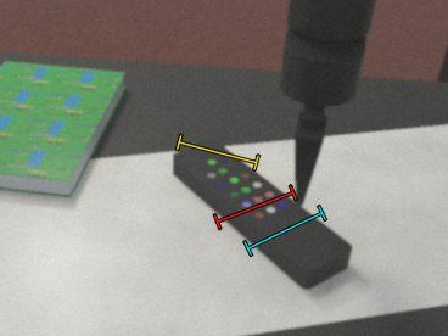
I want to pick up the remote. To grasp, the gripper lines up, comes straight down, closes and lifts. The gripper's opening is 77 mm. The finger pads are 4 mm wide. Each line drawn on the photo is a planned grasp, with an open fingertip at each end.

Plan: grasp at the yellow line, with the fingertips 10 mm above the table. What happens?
It slips out as the fingers close.
